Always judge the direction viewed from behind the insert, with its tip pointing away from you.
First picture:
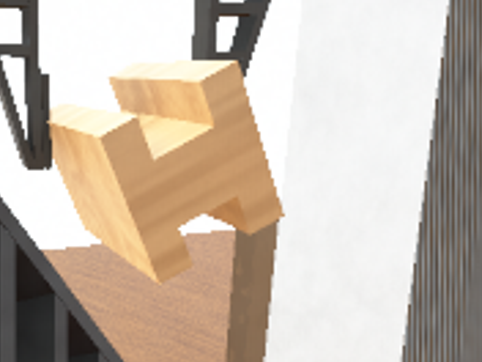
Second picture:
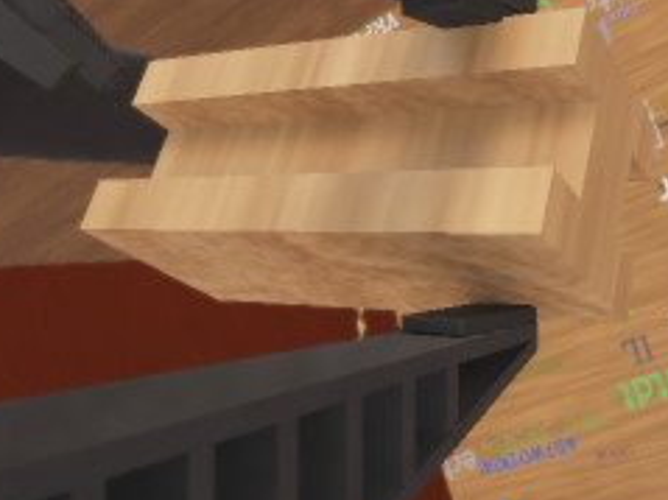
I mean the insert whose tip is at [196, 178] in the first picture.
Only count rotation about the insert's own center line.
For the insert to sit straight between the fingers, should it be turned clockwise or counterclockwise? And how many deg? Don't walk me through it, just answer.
counterclockwise, 25°

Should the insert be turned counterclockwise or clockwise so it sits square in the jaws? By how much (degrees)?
counterclockwise, 25°
